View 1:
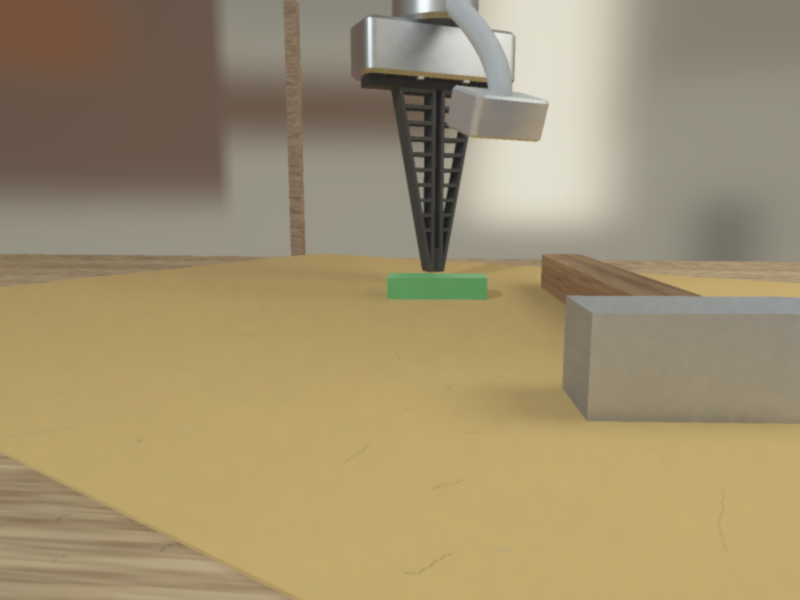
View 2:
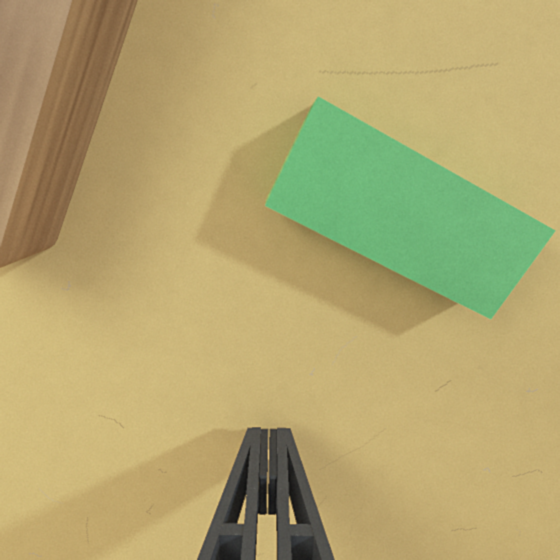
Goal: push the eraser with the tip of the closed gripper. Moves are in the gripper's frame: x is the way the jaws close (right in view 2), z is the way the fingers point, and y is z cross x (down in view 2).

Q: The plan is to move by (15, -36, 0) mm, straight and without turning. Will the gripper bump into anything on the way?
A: No

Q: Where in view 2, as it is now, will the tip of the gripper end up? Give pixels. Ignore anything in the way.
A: (333, 329)

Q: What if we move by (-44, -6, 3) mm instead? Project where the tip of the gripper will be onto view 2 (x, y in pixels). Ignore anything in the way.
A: (110, 419)

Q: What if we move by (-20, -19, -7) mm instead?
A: (189, 401)
